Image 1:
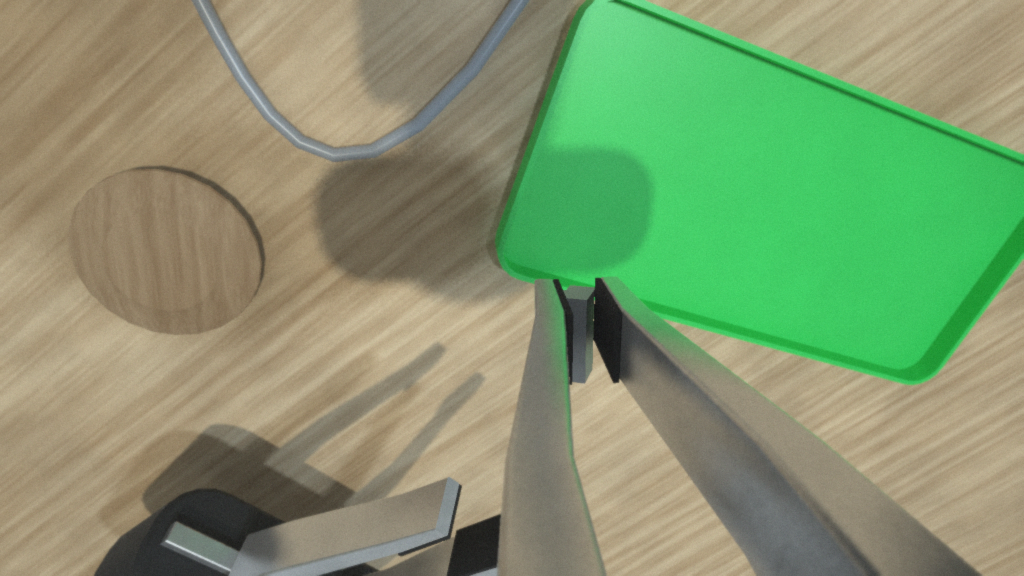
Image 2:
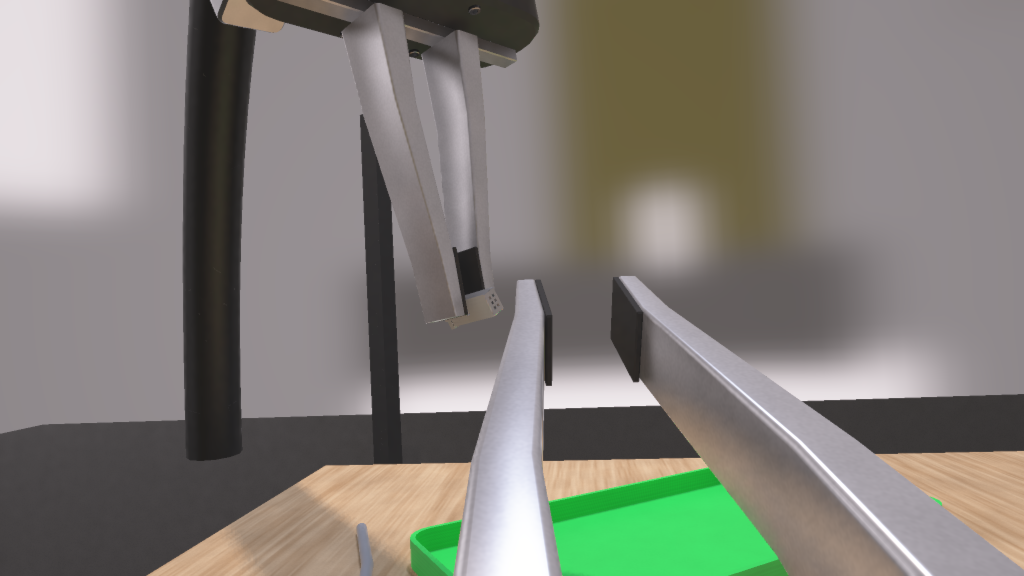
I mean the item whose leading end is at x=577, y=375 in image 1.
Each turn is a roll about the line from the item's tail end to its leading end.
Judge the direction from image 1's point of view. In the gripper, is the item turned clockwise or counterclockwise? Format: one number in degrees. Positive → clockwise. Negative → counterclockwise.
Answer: 23
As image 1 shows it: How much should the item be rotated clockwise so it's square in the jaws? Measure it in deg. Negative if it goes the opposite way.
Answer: -23
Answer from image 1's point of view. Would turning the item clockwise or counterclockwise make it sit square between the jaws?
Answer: counterclockwise
